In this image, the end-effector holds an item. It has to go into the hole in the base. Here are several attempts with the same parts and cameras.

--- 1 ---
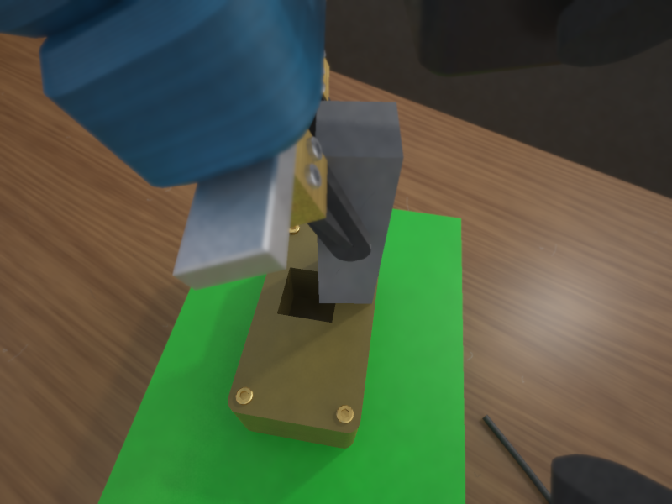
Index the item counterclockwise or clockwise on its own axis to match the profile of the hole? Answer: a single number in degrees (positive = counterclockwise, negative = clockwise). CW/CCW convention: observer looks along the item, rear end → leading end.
-9
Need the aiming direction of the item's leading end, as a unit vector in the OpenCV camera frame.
[-0.02, 0.55, 0.83]

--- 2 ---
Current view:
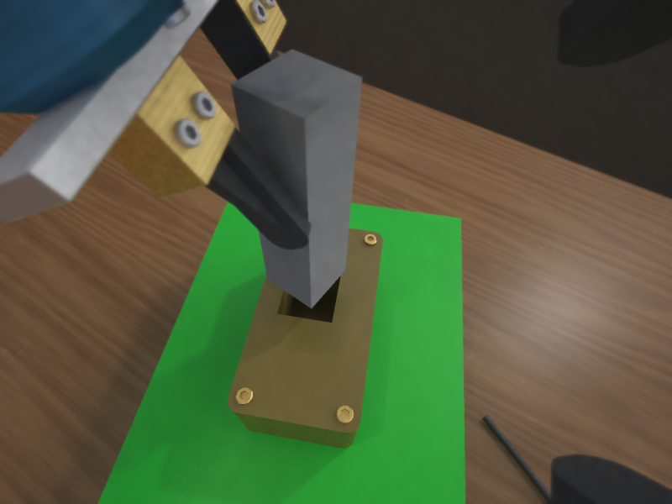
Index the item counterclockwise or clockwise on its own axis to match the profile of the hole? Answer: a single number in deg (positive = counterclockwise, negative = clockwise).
+27
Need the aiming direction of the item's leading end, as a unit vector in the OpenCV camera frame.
[-0.03, 0.61, 0.79]
